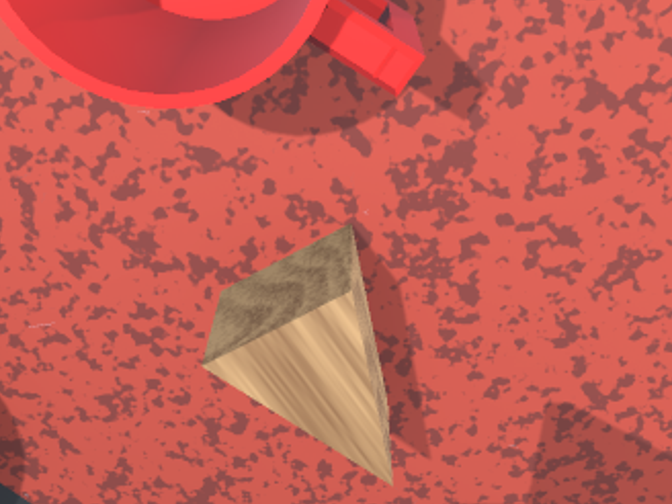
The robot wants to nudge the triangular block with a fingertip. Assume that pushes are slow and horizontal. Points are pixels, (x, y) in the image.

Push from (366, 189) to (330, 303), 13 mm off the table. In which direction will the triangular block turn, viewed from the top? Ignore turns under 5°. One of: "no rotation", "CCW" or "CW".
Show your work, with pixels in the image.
In the image, it goes mostly down.
The center of mass is at (318, 344). Projected to the push's height, it's at (319, 328).
The push's line passes through the center of mass.
Pushing down, through the center of mass, slides it with almost no turn.
Answer: no rotation
